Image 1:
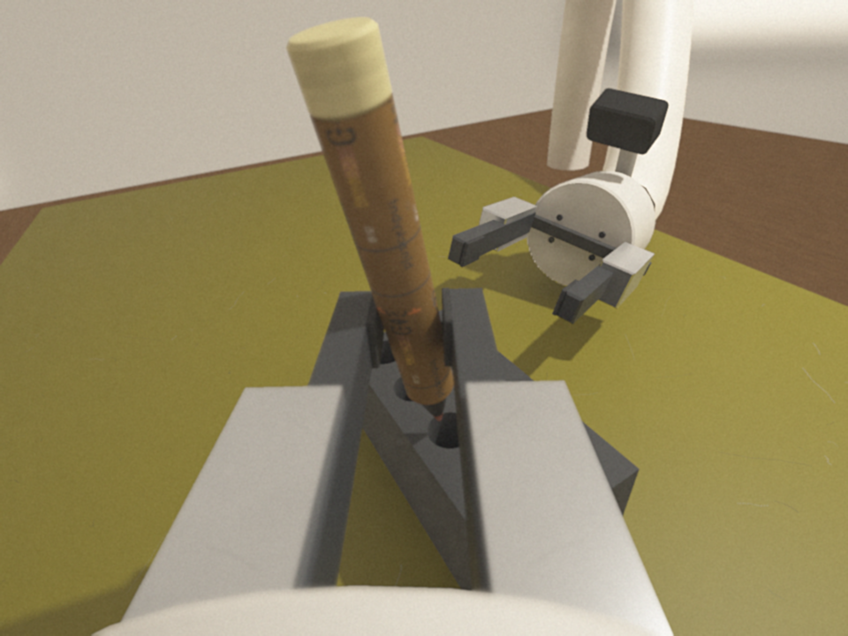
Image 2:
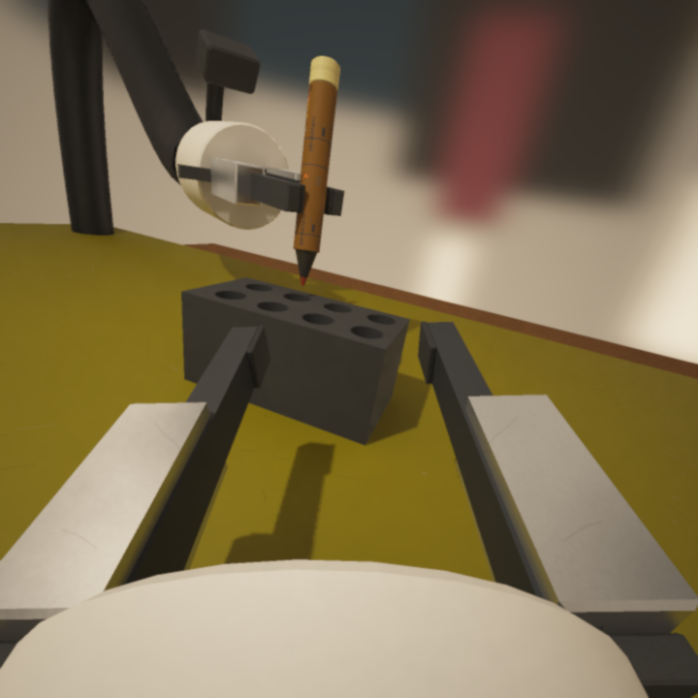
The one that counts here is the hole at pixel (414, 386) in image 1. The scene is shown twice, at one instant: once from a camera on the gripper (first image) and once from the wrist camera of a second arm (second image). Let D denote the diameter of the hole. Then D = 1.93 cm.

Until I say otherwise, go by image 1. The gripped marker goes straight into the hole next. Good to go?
Not yet. Swing the gripped marker's tail end 7° right and 9° to the far side, pivoting on its lower end. Shift the gripped marker 9.5 mm left and 28.2 mm to the far side. Then push it straight in.
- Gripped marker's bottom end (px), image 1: [439, 419]
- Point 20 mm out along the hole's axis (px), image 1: [410, 353]
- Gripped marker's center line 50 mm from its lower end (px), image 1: [415, 335]
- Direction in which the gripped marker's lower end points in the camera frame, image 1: [0.18, 0.70, 0.69]
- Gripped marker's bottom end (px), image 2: [302, 285]
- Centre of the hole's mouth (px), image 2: [337, 307]
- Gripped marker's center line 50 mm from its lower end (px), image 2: [310, 210]
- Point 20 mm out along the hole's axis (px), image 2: [342, 278]
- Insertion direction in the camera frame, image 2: [-0.16, 0.91, 0.38]
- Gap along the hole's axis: 7.9 mm
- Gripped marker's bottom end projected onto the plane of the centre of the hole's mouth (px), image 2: [301, 296]
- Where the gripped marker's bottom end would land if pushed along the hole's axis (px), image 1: [440, 431]
